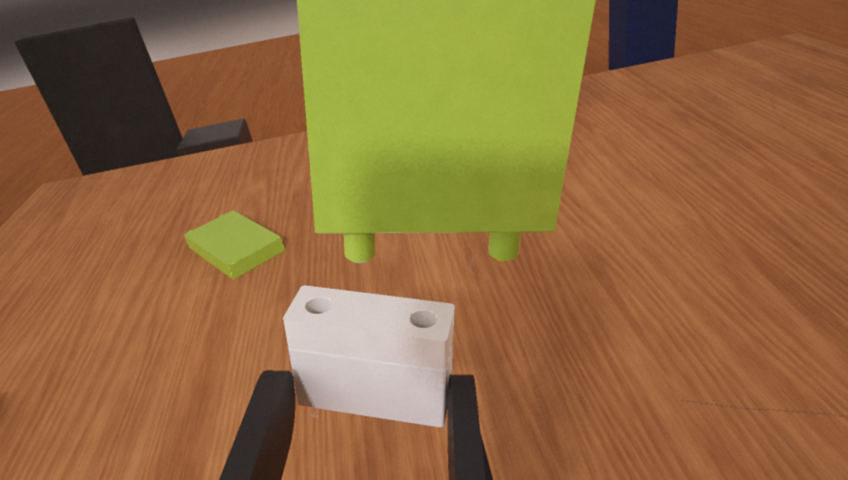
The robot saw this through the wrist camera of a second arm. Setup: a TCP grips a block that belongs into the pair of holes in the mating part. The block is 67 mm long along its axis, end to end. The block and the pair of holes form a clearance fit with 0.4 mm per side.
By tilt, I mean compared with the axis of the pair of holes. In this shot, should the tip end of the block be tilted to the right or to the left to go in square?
It should be tilted to the right.
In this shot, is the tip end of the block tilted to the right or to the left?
It's tilted to the left.
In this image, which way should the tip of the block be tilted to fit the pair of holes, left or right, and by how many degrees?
Right, 2 degrees
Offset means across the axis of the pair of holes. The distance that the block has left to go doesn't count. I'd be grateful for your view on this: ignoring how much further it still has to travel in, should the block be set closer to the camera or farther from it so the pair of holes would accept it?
farther
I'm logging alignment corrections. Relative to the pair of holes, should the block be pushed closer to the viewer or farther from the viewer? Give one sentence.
It should be pushed farther from the viewer.
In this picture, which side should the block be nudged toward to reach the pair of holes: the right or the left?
It should be nudged toward the left.
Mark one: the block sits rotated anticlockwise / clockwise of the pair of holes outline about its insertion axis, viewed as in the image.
anticlockwise
